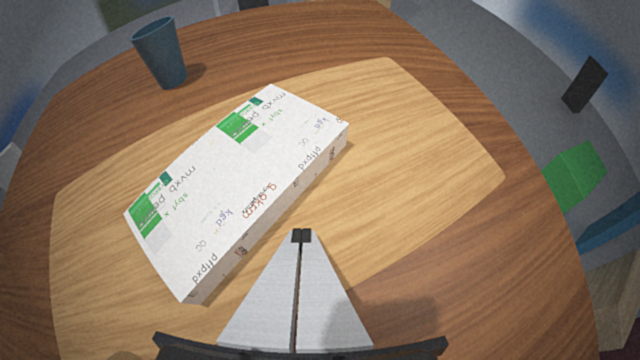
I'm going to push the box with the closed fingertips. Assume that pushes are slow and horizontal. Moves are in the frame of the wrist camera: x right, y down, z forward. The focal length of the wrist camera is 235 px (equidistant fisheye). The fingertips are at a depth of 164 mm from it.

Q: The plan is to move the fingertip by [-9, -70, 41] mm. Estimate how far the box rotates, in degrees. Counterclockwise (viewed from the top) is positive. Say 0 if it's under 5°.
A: 20
